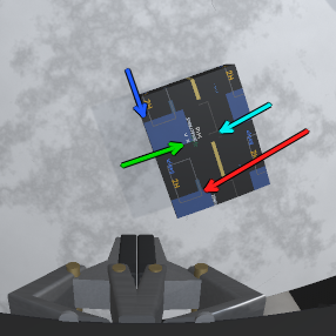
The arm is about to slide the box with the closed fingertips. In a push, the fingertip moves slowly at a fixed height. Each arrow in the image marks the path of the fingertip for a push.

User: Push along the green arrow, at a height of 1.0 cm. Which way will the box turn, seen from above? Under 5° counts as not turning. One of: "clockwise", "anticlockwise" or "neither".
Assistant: neither
